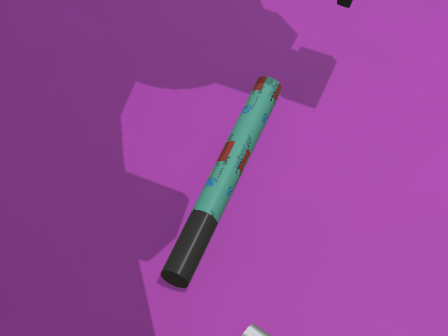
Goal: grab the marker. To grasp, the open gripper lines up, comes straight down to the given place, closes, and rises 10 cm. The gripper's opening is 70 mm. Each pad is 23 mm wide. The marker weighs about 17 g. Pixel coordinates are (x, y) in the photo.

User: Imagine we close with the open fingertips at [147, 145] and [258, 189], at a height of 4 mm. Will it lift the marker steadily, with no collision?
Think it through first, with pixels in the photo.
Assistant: Way in: clear.
The fingers overlap it by 12 mm from their tips.
Width at the pads: 15 mm
Once gripped, the pads press on it head-on.
Weight: about 17 g
Center of mass: [224, 176], 2 mm horizontally from the middle of where it's gripped
The pads can hold that.
Answer: Yes.
